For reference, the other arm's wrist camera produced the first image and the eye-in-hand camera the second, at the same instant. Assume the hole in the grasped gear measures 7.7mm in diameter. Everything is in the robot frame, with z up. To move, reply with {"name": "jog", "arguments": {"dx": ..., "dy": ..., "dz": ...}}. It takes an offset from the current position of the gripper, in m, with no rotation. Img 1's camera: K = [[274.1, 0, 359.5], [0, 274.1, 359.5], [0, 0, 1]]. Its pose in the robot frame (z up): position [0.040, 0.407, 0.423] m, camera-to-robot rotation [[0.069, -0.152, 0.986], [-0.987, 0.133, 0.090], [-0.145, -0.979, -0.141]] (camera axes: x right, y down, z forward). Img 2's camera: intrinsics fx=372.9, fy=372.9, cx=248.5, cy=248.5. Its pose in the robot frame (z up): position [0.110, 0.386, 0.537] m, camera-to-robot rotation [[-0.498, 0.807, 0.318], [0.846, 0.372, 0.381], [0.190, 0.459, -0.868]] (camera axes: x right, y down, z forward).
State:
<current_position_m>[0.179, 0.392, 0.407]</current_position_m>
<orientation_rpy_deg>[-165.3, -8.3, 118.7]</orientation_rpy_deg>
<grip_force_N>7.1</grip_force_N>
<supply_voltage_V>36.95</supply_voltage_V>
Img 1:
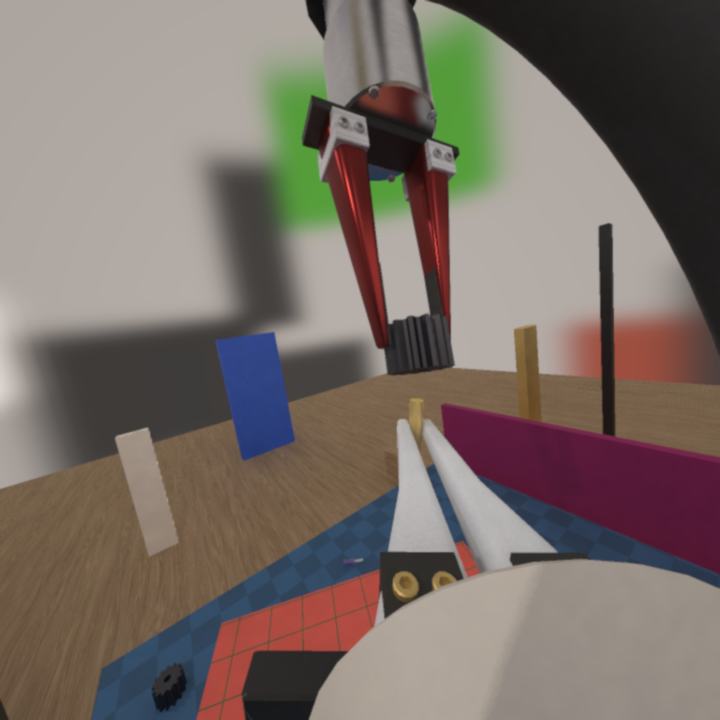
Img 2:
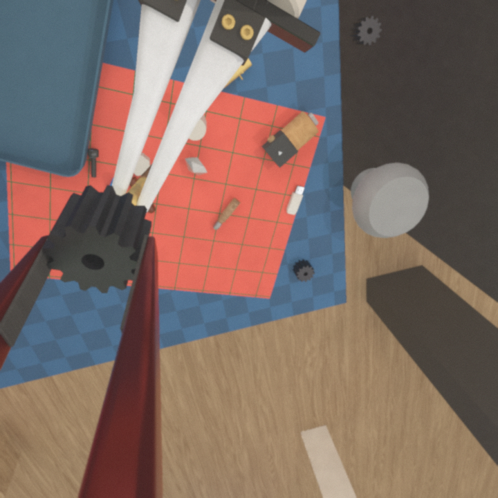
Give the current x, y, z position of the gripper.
[0.179, 0.392, 0.407]
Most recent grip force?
7.1 N
